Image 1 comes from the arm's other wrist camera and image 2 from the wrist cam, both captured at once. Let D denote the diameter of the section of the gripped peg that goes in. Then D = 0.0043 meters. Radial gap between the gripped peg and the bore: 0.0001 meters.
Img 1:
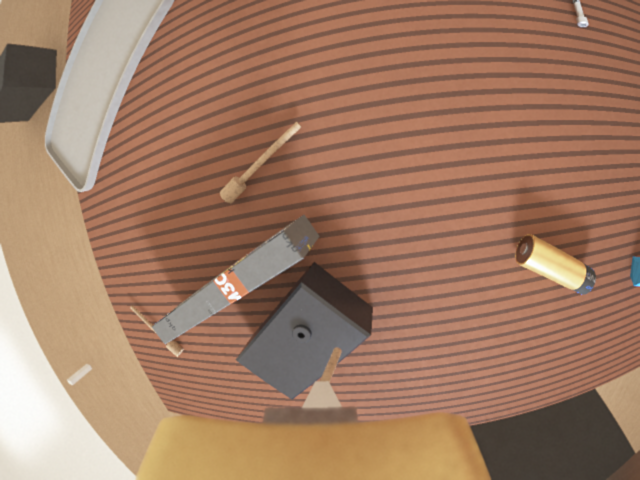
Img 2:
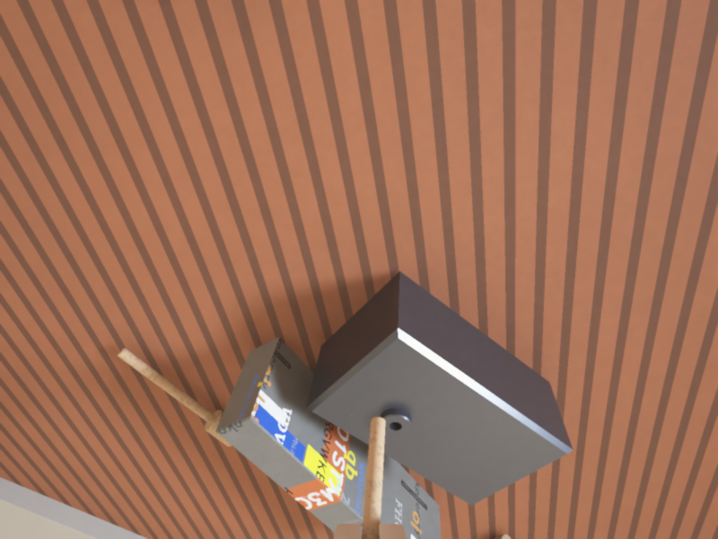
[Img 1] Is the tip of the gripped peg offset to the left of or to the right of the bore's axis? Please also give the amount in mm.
right, 22.0 mm
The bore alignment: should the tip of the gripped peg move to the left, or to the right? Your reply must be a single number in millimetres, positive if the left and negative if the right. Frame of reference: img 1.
22.0
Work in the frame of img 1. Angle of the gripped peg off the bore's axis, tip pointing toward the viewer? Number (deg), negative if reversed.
2
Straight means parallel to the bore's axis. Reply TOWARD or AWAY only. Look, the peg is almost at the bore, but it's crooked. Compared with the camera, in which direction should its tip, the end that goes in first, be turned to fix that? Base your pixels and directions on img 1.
AWAY
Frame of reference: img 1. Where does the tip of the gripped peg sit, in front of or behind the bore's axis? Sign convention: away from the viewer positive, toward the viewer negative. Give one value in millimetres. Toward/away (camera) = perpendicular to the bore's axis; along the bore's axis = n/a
-12.4
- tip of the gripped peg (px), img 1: (337, 350)
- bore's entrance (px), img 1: (301, 335)
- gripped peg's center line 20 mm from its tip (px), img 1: (327, 376)
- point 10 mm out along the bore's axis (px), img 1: (296, 345)
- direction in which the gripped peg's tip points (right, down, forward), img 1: [0.29, -0.27, 0.92]
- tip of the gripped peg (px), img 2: (378, 421)
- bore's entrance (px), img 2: (395, 426)
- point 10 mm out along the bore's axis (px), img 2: (394, 450)
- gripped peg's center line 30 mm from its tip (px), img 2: (371, 530)
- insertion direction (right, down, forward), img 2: [0.08, -0.52, 0.85]
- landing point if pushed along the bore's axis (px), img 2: (381, 376)
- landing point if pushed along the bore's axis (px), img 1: (342, 331)
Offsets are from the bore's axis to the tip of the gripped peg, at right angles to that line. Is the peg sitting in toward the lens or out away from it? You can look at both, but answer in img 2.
in
